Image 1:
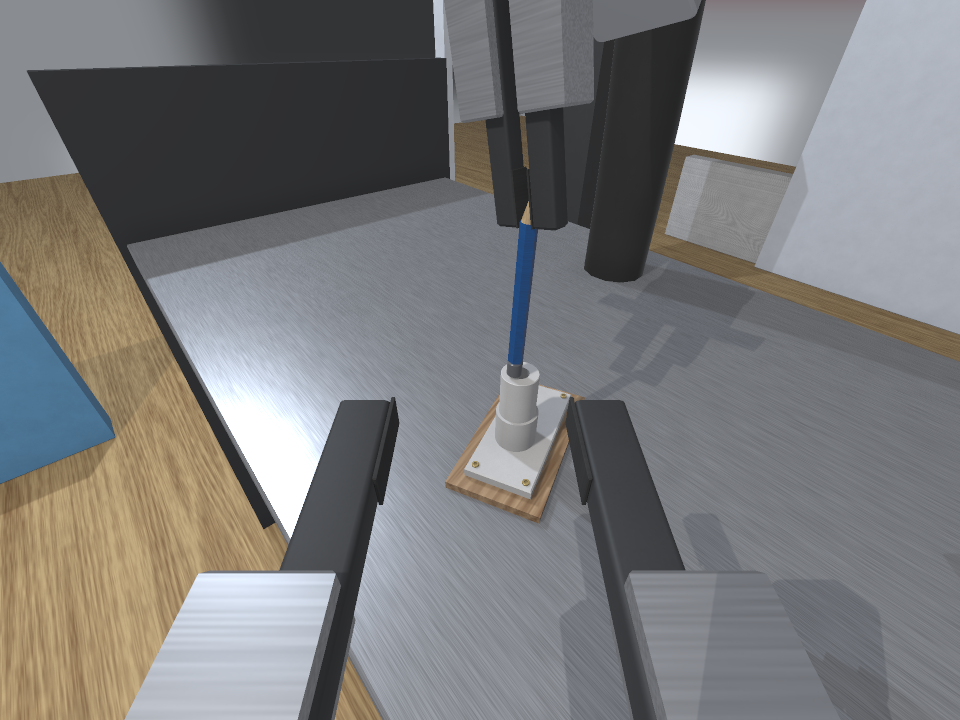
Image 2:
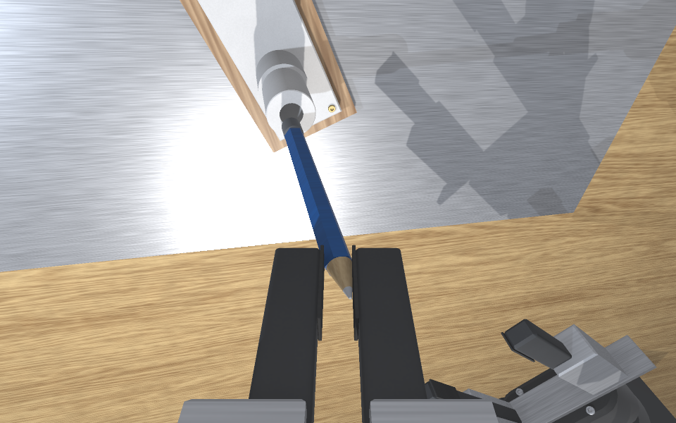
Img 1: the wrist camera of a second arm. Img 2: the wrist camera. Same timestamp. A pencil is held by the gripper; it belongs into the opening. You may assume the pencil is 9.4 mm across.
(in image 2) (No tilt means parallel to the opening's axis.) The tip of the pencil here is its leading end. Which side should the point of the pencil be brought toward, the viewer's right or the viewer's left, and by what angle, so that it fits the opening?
The viewer's right, 2°
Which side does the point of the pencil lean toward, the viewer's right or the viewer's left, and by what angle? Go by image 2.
The viewer's left, 2°
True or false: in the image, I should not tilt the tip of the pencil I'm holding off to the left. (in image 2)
True
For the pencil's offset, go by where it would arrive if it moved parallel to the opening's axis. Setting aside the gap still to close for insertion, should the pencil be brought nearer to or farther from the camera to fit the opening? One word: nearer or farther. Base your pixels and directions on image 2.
nearer
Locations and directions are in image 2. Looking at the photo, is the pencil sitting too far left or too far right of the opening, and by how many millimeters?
Too far left, 1.8 mm
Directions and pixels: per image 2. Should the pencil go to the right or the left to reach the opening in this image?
The right
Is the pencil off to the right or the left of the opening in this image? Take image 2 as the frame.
The left
